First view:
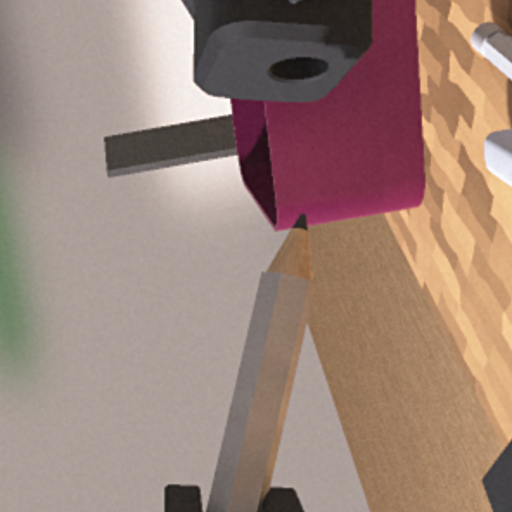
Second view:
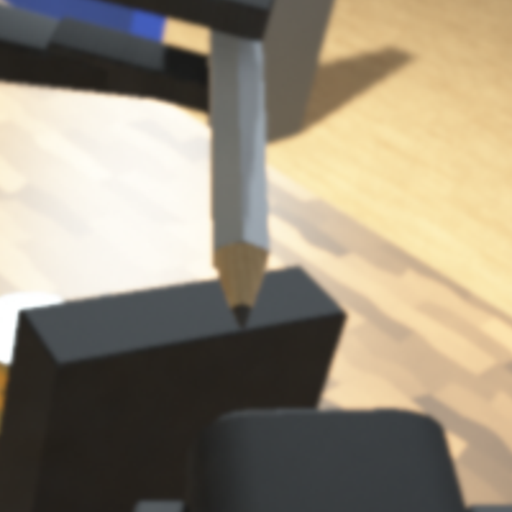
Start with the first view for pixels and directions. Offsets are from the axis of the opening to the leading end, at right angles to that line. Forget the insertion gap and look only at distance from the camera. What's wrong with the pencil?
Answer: Too close to the camera.
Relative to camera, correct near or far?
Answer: Far
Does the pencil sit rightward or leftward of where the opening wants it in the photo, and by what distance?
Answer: Rightward, 0.7 mm
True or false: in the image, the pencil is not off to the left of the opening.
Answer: True
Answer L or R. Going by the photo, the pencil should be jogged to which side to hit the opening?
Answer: L
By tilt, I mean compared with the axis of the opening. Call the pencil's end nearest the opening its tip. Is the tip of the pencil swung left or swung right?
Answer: It's swung right.
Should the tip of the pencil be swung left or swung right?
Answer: It should be swung left.
